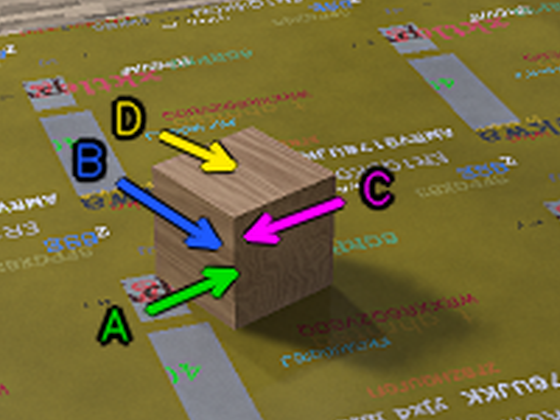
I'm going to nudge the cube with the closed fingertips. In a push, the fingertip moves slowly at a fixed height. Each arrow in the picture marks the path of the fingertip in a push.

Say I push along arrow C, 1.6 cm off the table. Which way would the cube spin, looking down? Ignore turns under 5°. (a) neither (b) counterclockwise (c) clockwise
a
